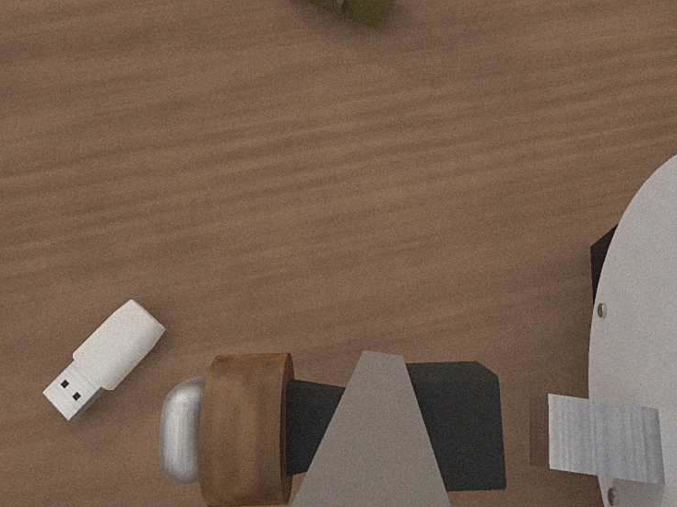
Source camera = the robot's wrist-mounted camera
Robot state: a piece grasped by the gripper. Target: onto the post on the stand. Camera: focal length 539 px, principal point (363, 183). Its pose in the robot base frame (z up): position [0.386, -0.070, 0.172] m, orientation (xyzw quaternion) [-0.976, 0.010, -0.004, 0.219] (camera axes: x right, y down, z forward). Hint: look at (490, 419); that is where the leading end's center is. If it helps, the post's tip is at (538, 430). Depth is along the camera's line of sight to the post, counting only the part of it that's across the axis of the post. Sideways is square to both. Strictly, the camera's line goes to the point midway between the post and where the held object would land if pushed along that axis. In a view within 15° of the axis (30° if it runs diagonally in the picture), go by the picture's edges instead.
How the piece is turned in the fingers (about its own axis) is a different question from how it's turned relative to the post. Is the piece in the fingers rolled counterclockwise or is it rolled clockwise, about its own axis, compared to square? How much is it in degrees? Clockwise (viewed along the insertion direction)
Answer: 14° counterclockwise

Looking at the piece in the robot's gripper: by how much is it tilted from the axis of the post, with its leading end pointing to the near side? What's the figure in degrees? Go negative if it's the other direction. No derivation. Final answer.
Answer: 0

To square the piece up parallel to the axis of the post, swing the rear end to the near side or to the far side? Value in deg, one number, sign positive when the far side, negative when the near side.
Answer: 0

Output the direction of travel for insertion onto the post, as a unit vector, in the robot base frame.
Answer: [0.99, -0.15, 0.00]

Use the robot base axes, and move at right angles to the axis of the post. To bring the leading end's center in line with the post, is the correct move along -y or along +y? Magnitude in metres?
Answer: 0.0010 m -y

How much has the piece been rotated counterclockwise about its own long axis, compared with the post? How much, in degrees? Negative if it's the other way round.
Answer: -15

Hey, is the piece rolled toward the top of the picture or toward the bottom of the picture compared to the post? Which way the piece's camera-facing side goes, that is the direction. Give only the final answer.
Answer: Down

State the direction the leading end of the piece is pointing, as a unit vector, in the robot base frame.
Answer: [1.00, 0.01, 0.01]

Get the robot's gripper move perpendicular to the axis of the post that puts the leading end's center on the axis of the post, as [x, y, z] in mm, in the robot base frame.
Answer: [-0.1, -1.0, 0.4]
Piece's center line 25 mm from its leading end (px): (379, 422)
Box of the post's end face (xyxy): [529, 393, 549, 468]
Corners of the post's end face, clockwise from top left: (529, 398), (548, 393), (549, 468), (529, 465)
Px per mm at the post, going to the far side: 1.3
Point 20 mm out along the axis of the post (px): (449, 417)
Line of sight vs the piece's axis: 78°
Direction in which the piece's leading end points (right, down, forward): [1.00, -0.03, 0.01]
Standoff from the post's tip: 0.0107 m
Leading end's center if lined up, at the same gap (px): (490, 423)
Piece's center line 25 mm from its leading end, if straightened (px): (380, 403)
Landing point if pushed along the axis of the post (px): (538, 425)
